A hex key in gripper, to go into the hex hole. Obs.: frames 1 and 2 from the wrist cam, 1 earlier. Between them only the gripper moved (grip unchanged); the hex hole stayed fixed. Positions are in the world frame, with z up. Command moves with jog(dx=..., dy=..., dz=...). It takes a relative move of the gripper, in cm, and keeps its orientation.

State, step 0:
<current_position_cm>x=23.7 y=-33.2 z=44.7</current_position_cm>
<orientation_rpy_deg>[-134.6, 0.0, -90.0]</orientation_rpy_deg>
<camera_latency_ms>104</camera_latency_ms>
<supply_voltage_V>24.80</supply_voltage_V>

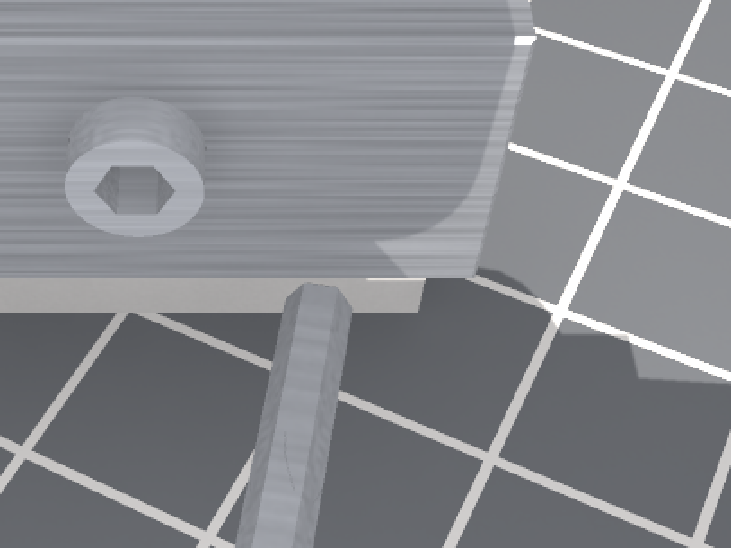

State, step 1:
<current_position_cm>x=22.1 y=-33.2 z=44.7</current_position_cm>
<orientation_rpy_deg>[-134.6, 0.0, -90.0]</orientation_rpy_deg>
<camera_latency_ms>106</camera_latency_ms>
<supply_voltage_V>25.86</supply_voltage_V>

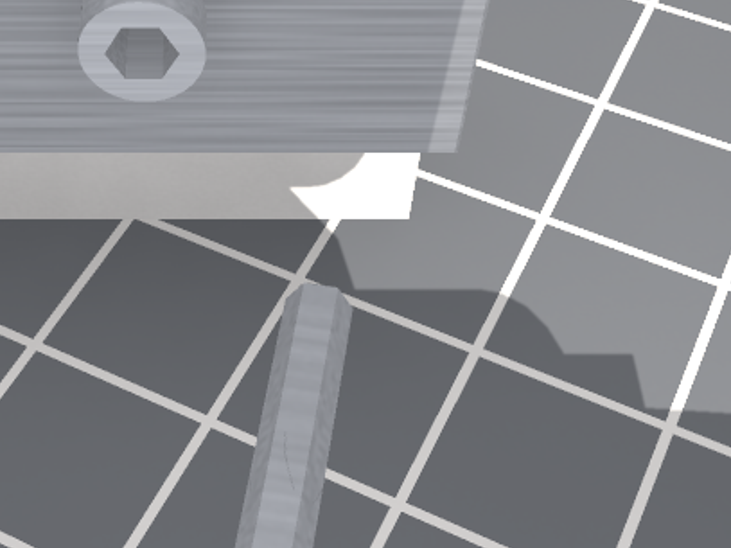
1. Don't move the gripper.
jog(dx=0.0, dy=0.0, dz=0.0)
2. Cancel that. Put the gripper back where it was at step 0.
jog(dx=1.6, dy=0.0, dz=0.0)
